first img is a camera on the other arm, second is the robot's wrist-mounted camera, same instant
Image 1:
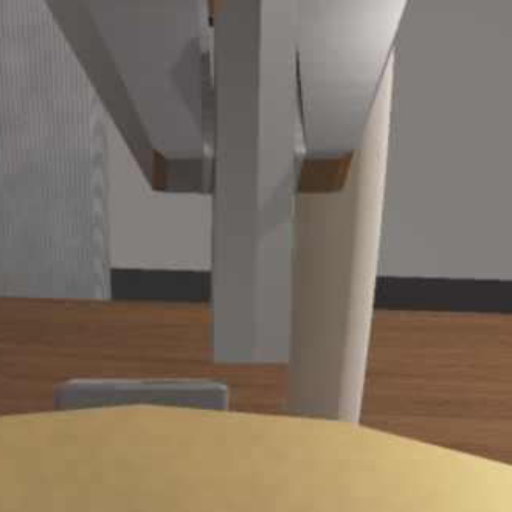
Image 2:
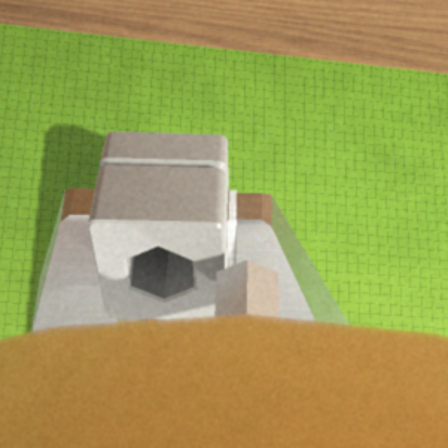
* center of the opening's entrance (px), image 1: [141, 382]
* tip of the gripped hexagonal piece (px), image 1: [248, 362]
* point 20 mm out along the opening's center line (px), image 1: [141, 223]
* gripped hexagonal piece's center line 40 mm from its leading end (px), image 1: [254, 36]
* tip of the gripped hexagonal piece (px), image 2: [247, 284]
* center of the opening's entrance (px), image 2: [160, 275]
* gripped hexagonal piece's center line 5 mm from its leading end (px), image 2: [247, 308]
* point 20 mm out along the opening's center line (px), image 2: [149, 373]
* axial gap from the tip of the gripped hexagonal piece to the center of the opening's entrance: 2.5 mm
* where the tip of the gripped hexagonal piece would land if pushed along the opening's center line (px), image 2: [247, 273]
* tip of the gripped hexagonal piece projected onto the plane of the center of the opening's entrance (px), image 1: [248, 382]
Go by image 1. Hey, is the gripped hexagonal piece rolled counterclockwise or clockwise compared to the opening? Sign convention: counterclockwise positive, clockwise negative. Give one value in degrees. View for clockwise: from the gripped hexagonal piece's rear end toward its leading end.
0
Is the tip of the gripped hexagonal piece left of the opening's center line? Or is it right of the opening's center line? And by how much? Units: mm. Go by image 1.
right, 13.8 mm
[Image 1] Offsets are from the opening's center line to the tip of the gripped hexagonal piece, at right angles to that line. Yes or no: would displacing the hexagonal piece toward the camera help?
Yes
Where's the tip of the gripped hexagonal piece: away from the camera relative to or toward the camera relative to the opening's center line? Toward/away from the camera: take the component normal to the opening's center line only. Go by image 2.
toward
